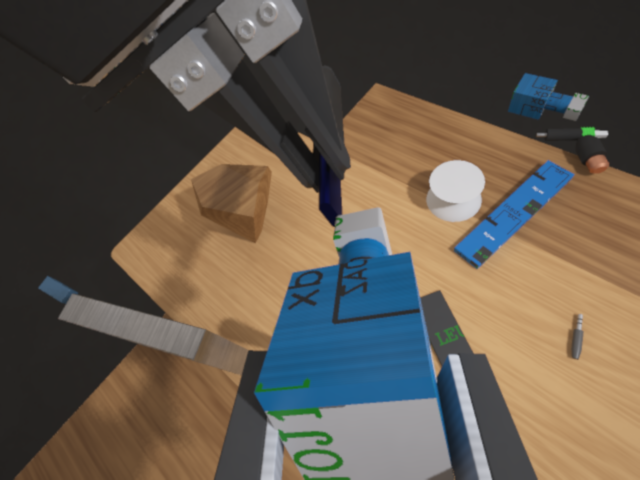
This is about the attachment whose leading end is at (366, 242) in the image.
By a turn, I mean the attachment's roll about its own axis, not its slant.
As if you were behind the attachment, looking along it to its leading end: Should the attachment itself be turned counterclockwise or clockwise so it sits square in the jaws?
Clockwise
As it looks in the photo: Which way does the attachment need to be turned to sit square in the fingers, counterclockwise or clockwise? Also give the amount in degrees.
Clockwise, 17°
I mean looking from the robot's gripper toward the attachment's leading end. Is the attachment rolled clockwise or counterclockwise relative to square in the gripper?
Counterclockwise
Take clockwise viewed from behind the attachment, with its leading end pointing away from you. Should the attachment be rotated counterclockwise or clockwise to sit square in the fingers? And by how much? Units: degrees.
Clockwise, 17°
